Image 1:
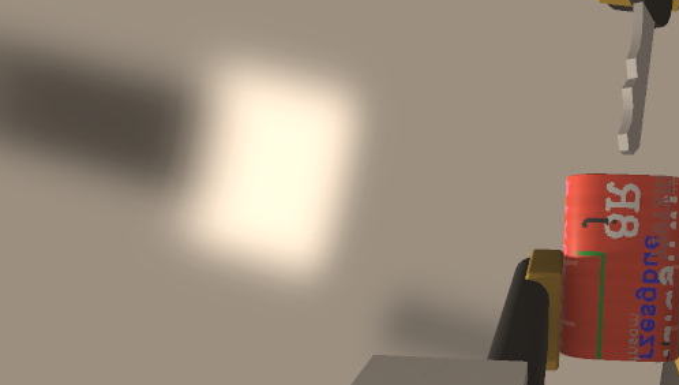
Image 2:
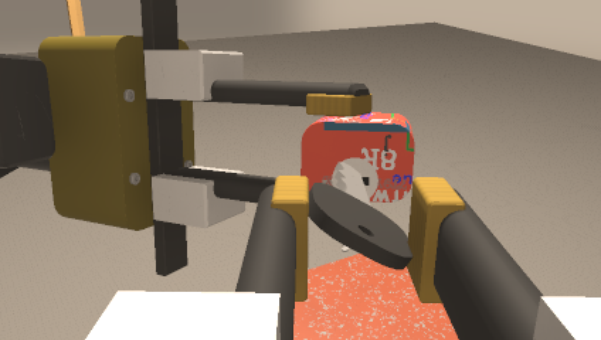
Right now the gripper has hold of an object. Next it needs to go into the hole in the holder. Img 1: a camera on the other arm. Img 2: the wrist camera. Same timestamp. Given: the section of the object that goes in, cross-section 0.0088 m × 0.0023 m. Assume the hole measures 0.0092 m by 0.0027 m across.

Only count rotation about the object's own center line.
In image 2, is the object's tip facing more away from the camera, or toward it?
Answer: Away
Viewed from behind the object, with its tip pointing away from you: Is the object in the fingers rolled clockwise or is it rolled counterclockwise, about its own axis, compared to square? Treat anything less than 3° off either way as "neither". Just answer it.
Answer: Clockwise
